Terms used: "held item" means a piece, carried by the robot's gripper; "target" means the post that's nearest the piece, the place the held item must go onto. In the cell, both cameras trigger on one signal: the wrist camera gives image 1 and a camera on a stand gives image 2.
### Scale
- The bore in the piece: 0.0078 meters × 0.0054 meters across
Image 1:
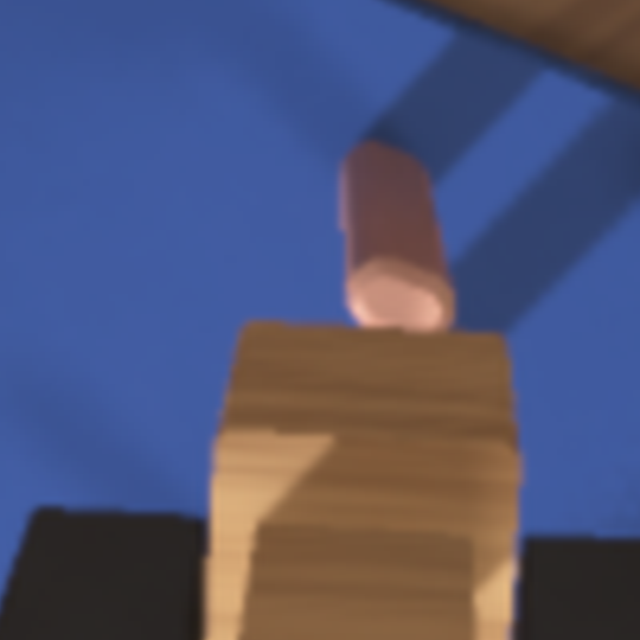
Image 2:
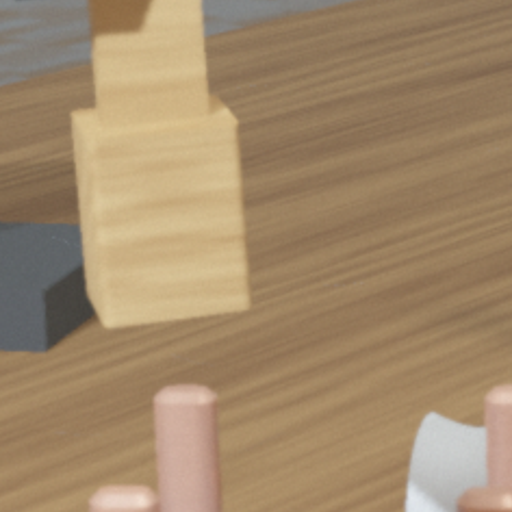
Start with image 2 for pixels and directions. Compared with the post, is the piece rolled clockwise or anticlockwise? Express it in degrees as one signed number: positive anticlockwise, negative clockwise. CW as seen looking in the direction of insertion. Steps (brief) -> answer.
Across its leading end, its midline runs from (95, 312) to (241, 293)
Matched to the post, that would run from (96, 304) to (242, 301)
So it's rolled about 20° anticlockwise
So: +20
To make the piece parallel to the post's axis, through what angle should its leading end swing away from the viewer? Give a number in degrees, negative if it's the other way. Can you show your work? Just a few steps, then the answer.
If it were straight, the piece would be seen about 75° from end-on
It's seen about 72° from end-on
Its tail end leans 75 - 72 = 3° toward the viewer, so its leading end points away from the viewer
So: -3
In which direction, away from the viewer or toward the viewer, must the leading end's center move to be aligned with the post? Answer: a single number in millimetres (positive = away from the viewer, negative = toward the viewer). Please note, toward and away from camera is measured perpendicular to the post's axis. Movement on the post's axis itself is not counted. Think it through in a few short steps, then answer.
Image 2: leading end at (169, 302), post at (184, 389)
Image 1: leading end at (368, 435), post at (401, 304)
Let g be the gap along the axis, d the offset away from image 2's camera, and s the offset to the right in image 2
s ≈ -1.3 mm
In image 2 it looks 10.2 mm out along the axis: 0.96 g + 0.29 d = 10.2
In image 1 it looks 8.0 mm out along the axis: 0.24 g - 0.92 d + 0.32 s = 8.0
Solving: g = 12.4 mm, d = -5.9 mm
So: +5.9
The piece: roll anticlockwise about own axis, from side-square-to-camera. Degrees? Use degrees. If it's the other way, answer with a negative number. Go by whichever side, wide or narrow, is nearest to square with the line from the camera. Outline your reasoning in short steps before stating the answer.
Across its leading end, its midline runs from (95, 312) to (241, 293)
Square to the camera, that would run from (95, 308) to (243, 296)
So it's rolled about 8° anticlockwise
So: +8
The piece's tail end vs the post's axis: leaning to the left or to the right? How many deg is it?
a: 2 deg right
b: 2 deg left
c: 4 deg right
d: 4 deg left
b
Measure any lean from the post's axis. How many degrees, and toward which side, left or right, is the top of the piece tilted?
2 degrees, left
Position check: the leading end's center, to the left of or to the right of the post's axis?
left
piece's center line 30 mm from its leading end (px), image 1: (359, 614)
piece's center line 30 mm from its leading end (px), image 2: (148, 52)
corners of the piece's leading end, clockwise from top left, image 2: (86, 293), (229, 275), (254, 311), (105, 330)
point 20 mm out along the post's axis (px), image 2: (176, 227)
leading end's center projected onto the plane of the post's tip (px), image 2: (174, 404)
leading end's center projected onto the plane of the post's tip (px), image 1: (365, 383)
